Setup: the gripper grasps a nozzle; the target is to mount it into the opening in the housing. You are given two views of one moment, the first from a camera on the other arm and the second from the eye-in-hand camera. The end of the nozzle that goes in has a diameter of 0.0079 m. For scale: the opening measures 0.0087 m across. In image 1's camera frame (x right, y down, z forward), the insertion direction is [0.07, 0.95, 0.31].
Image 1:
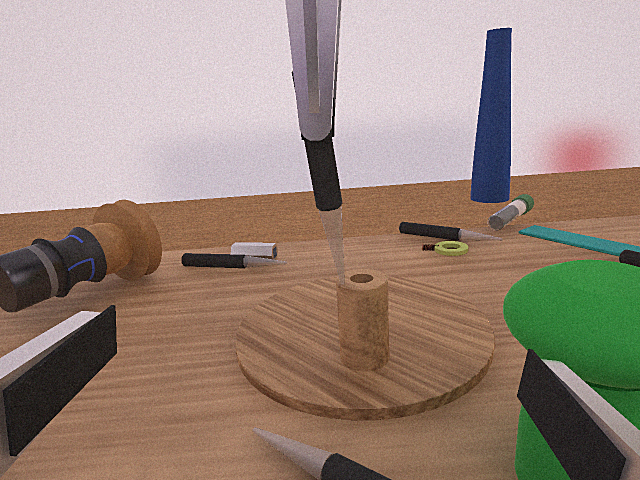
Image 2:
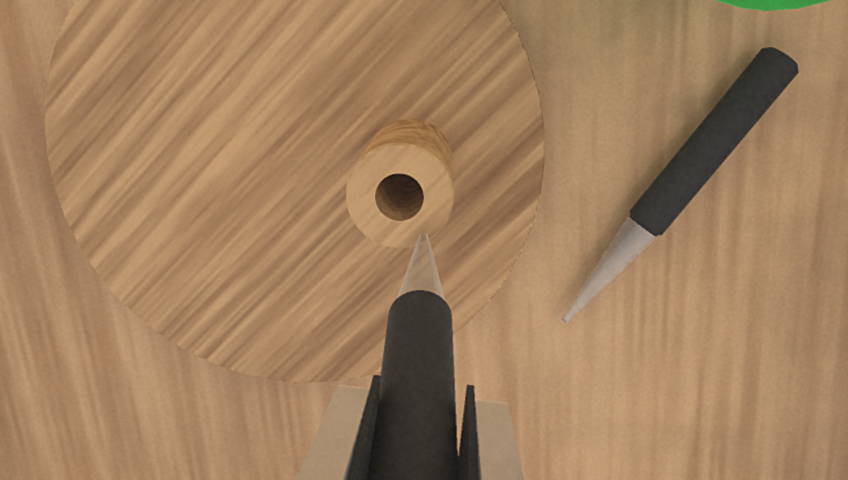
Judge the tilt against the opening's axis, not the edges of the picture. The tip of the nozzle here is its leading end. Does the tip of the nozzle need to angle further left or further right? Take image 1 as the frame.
Further left
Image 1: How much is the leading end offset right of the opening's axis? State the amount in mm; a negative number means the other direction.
-6.9
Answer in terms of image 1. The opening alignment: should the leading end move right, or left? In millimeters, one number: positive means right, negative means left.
6.9
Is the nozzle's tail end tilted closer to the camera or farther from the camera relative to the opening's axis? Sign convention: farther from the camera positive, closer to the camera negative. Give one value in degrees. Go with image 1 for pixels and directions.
-1
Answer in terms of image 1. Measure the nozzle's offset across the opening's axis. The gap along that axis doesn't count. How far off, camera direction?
4.6 mm too close to the camera.
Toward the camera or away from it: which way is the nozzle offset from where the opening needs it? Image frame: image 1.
Toward
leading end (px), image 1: (342, 283)
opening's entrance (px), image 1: (361, 278)
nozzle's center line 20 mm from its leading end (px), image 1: (334, 231)
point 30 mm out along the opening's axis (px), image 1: (358, 199)
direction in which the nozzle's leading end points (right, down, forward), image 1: [0.17, 0.93, 0.33]
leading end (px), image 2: (423, 236)
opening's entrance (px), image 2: (399, 197)
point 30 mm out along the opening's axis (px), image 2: (383, 249)
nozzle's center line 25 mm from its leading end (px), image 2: (420, 302)
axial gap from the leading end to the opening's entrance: 0.2 mm
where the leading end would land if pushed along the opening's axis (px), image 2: (423, 235)
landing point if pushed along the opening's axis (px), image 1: (343, 284)
